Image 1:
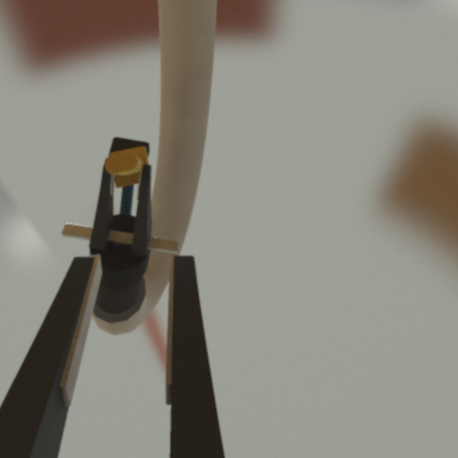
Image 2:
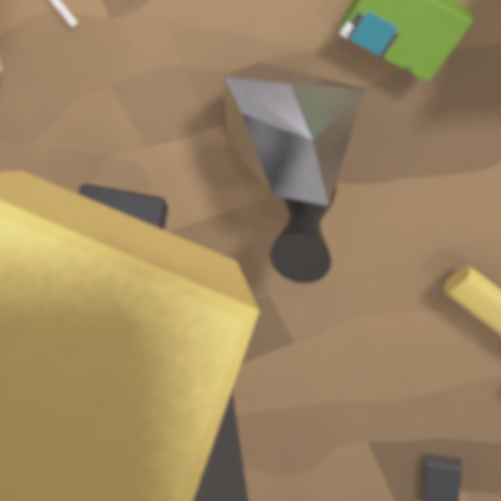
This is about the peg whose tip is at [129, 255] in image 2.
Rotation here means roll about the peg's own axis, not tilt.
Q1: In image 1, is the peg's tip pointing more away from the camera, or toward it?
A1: toward
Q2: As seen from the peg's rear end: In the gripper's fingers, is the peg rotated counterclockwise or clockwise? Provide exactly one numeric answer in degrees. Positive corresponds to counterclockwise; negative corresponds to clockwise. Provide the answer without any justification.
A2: -22
